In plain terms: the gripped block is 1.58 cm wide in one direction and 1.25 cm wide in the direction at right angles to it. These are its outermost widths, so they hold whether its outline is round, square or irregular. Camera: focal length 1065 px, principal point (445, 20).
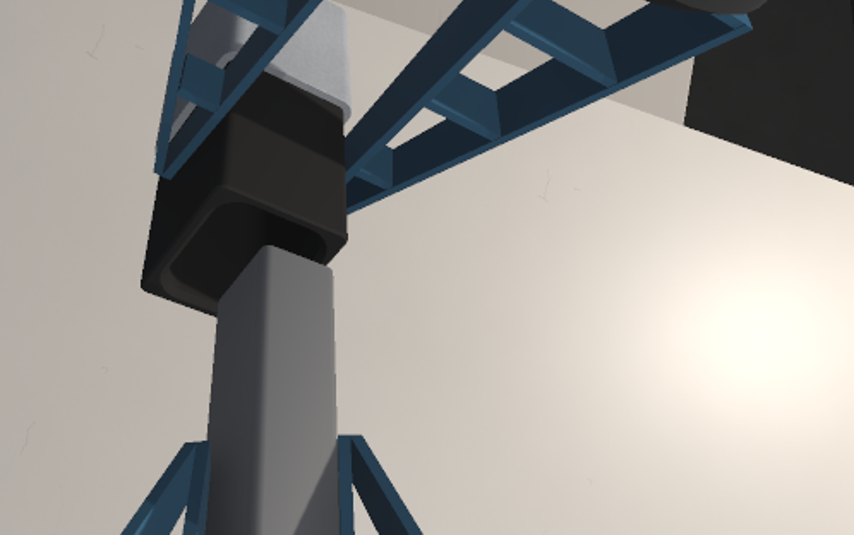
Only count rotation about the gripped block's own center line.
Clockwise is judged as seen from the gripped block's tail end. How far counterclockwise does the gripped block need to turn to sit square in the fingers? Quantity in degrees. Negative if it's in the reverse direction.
31
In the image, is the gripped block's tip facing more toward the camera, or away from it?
away
